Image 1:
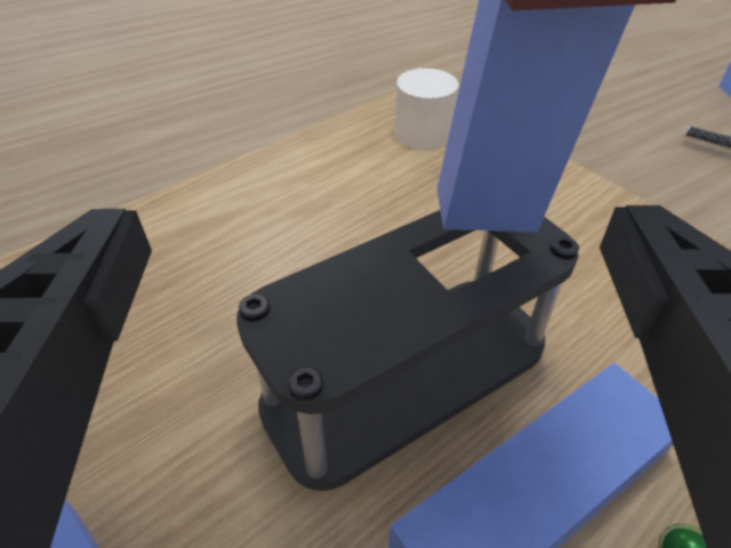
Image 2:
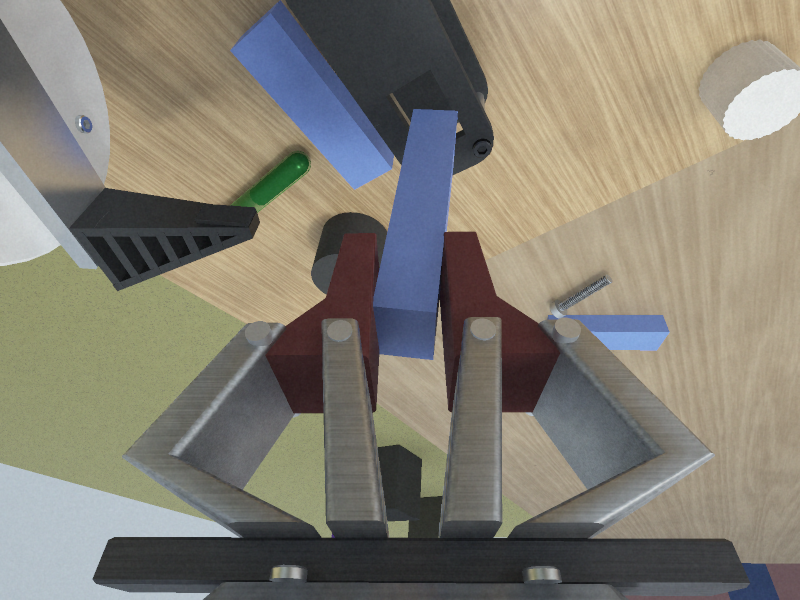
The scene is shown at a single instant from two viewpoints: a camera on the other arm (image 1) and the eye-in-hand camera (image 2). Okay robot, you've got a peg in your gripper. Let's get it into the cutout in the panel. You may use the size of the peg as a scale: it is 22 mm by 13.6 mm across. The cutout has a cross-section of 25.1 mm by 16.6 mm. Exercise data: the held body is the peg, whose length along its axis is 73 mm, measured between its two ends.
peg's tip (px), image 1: [485, 210]
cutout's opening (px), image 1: [469, 251]
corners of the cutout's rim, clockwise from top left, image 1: [408, 250], [485, 215], [530, 251], [450, 292]
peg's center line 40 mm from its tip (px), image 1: [537, 50]
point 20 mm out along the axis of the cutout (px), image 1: [481, 185]
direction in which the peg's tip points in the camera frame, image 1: [-0.08, 0.65, 0.75]
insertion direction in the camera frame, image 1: [-0.01, 0.70, 0.71]
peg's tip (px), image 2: [434, 141]
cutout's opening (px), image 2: [427, 116]
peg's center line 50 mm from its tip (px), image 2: [416, 258]
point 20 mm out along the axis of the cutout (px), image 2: [424, 149]
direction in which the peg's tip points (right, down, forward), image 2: [0.14, -0.82, 0.56]
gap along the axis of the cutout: 10.5 mm
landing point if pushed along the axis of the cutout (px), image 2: [435, 124]
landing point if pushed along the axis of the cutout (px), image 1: [479, 243]
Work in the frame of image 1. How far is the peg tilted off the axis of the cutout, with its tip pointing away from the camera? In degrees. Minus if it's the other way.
3
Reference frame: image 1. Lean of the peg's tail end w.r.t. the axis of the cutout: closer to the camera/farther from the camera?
closer
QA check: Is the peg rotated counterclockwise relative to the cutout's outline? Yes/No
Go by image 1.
No
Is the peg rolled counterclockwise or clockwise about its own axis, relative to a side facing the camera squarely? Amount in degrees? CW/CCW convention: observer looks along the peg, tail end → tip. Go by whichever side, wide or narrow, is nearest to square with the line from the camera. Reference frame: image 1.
counterclockwise, 22°
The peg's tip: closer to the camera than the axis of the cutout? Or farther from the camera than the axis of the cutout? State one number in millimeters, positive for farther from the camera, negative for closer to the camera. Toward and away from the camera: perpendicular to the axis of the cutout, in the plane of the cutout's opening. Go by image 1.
3.6
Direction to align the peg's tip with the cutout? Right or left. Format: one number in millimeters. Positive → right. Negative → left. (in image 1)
-2.0
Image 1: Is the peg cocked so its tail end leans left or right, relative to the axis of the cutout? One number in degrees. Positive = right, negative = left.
5
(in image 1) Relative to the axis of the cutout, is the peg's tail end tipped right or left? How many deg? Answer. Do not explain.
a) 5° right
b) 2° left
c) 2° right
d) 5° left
a
